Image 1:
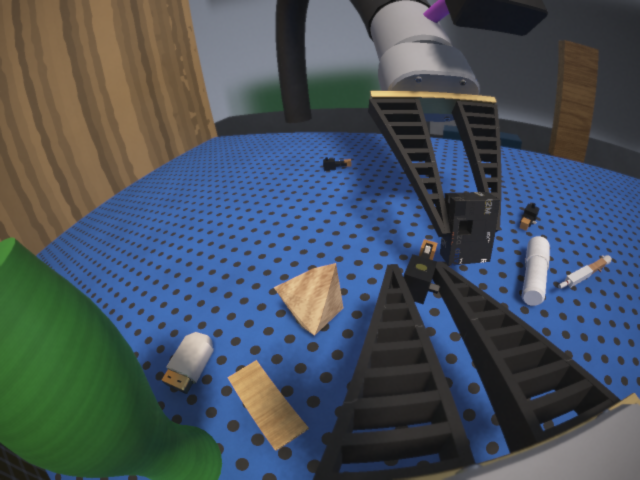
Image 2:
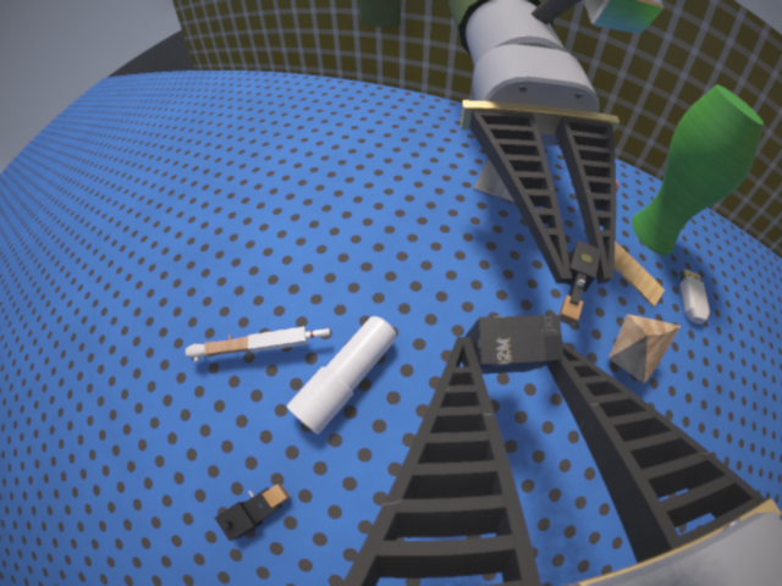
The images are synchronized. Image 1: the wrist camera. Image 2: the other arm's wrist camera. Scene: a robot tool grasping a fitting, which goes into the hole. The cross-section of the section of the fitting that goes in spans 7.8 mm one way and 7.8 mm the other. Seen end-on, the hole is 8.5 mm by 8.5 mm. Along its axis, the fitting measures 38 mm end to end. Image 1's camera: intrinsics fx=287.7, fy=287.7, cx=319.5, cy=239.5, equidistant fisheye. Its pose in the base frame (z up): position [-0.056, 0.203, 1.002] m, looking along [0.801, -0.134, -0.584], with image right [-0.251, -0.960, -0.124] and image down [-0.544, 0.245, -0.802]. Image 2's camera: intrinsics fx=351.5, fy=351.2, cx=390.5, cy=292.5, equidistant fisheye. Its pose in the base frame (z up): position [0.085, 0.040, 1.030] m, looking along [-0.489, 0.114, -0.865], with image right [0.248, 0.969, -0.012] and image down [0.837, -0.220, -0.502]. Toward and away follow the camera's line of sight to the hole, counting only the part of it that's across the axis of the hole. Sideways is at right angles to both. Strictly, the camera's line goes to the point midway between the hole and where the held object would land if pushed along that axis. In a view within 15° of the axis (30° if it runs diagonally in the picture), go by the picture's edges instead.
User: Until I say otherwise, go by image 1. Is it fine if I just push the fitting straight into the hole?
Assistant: Not yet. Tilt the fitting's tail end 24 degrees up in the image and 15 degrees away from the camera, pivoting on its tip. Twist it 8 degrees counterclockwise, as seen from its tail end. Shift the fitting 22 mm up in the image and 10 mm away from the camera. Then guide it straight in.

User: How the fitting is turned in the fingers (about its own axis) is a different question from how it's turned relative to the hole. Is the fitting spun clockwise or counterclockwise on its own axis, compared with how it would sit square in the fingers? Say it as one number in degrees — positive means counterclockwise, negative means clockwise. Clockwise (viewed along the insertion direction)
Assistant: -5

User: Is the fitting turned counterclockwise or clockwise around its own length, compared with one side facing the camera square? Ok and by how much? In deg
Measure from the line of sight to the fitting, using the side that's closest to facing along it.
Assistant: Counterclockwise, 3 degrees
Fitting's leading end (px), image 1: (429, 246)
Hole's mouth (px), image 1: (465, 227)
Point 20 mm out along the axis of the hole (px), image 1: (481, 242)
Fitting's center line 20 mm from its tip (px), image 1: (422, 267)
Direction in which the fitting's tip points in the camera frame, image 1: [0.48, -0.49, 0.73]
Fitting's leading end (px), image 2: (567, 320)
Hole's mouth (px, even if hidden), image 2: (524, 325)
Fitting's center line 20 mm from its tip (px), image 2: (577, 282)
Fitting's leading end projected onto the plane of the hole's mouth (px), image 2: (568, 328)
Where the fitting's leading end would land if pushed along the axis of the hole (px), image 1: (427, 243)

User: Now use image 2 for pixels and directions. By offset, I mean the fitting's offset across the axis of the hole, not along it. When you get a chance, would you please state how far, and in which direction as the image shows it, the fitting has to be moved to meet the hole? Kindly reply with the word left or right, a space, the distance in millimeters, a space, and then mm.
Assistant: left 18 mm
